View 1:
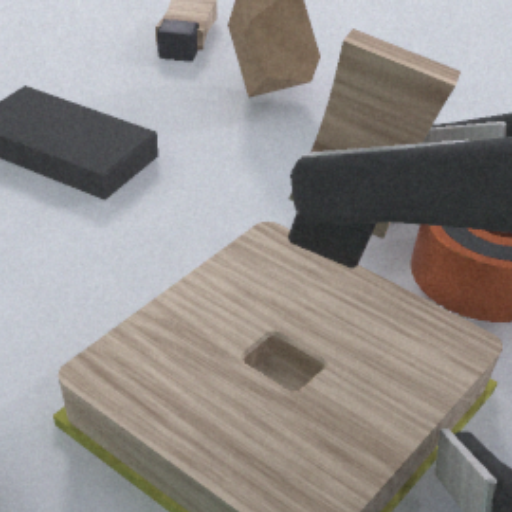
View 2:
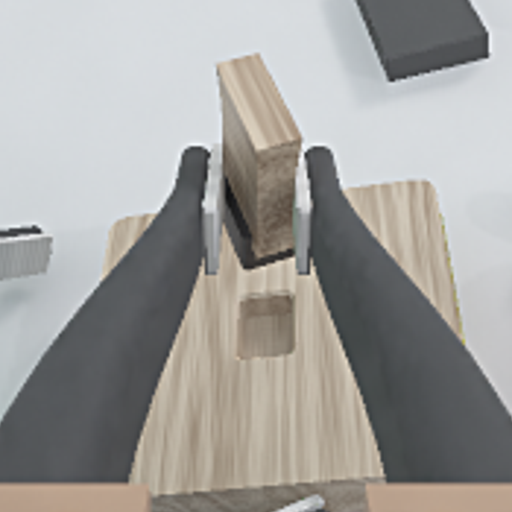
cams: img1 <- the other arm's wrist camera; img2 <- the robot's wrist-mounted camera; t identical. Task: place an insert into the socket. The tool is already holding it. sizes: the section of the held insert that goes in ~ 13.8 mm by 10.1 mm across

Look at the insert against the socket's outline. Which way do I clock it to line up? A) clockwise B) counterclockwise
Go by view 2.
A
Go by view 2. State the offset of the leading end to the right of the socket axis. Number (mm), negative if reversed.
+3.7
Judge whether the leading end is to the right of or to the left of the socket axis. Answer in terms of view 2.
Right
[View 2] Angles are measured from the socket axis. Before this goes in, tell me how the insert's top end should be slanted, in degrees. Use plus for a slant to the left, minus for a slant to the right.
+9°
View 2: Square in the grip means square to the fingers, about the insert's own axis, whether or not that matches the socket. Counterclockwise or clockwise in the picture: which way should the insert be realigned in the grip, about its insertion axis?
clockwise
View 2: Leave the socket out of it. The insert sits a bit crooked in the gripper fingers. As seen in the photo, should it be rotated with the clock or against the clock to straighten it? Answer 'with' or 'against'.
with
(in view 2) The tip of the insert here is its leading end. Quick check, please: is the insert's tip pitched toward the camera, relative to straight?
No
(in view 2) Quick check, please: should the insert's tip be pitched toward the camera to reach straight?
Yes
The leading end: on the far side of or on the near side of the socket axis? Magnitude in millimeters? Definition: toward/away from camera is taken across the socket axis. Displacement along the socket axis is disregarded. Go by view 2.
4.4 mm to the near side
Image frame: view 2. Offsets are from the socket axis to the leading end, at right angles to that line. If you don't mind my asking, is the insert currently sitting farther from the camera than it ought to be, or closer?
closer
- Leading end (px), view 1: (326, 243)
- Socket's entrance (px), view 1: (283, 360)
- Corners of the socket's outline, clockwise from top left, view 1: (241, 358), (272, 331), (326, 362), (295, 391)
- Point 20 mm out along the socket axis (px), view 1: (292, 289)
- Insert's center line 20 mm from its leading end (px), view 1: (367, 143)
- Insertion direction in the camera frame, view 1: [-0.01, 0.61, 0.79]
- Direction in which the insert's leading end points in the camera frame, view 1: [-0.23, 0.64, 0.73]
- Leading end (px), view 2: (257, 234)
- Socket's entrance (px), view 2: (264, 324)
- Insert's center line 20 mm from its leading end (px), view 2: (257, 161)
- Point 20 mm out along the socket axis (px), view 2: (243, 259)
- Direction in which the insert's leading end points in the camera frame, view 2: [0.00, 0.63, 0.77]
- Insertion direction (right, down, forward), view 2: [0.19, 0.71, 0.67]
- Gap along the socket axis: 30.0 mm
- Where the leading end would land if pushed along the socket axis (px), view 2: (287, 335)
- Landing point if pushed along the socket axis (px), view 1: (309, 356)
